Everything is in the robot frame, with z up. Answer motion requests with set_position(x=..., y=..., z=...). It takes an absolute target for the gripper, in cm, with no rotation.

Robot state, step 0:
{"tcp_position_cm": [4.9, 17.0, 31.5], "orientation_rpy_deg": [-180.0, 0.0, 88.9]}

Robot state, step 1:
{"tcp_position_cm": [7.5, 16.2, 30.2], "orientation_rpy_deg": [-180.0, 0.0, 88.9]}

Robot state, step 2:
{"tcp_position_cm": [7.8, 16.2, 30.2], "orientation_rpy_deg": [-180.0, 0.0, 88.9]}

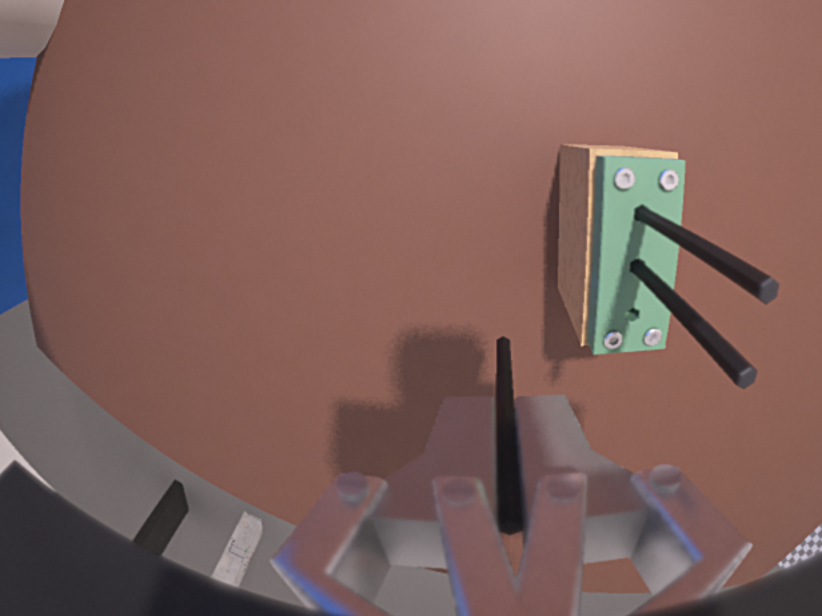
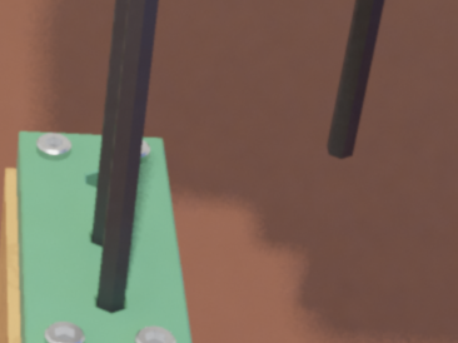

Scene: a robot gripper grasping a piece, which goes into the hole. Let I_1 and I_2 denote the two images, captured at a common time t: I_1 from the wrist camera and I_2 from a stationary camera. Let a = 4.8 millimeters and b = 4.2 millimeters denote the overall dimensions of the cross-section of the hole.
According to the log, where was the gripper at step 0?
[4.9, 17.0, 31.5]
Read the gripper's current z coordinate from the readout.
30.2 cm
